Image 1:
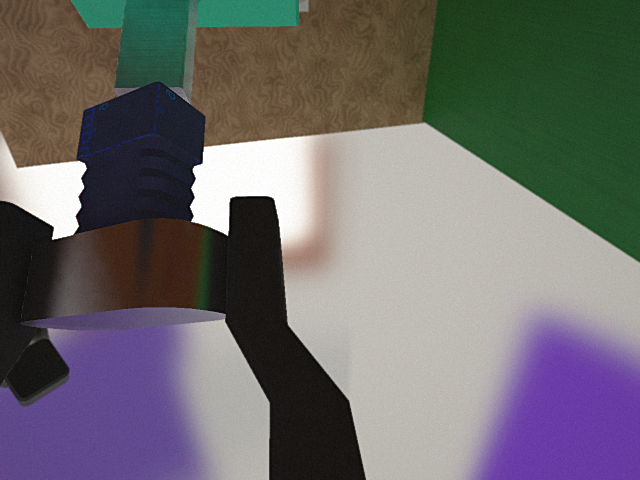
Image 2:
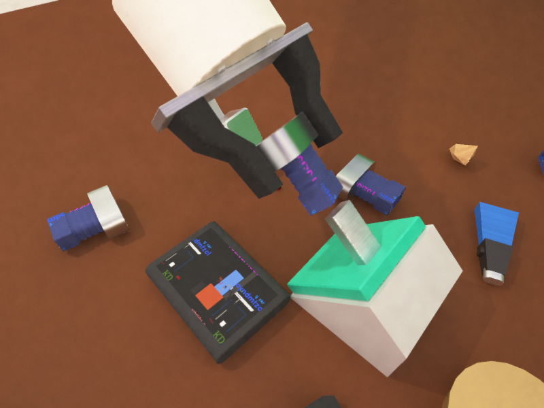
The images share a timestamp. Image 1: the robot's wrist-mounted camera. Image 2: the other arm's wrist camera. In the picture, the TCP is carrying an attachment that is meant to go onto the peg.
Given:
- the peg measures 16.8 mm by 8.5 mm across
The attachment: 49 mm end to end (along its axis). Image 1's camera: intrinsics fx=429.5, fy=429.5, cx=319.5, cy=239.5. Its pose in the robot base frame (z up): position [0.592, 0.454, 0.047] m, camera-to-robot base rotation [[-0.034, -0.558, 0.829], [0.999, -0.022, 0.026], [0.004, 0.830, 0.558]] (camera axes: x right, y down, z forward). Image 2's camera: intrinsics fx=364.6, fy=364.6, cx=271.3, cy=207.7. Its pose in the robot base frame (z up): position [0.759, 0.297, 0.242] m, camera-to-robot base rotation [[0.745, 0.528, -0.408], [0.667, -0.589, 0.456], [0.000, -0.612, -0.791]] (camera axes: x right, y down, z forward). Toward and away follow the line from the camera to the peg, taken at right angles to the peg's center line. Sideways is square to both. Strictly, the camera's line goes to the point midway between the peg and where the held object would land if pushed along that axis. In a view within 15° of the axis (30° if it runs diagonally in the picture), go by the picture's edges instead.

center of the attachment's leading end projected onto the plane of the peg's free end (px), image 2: [333, 210]

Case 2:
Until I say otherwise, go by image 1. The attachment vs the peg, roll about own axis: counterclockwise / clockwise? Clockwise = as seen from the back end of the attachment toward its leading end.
counterclockwise

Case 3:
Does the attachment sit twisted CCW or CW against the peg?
It sits twisted 26.2° CCW.
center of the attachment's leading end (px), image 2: [327, 201]

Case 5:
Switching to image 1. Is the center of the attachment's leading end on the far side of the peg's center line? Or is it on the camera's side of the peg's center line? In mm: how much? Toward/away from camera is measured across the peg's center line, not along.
camera's side, 3.1 mm

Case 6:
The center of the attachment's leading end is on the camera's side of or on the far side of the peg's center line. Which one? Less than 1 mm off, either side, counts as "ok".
camera's side
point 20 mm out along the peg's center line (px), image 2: [317, 181]
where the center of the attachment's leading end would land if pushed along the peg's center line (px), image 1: [148, 89]

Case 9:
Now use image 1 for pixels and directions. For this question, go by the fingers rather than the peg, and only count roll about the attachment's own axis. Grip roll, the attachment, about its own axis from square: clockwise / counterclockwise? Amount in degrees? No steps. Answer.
counterclockwise, 26.2°
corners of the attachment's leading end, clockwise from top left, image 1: [81, 110], [159, 79], [207, 116], [135, 140]
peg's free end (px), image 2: [337, 209]
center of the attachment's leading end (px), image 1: [145, 113]
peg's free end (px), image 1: [153, 98]
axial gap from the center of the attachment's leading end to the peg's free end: 6.6 mm
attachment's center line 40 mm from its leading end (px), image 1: [129, 277]

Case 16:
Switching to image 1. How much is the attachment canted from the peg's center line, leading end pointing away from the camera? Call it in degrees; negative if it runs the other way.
-0.1
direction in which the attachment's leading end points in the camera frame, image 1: [-0.03, -0.96, 0.29]
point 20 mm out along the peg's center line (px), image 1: [146, 170]
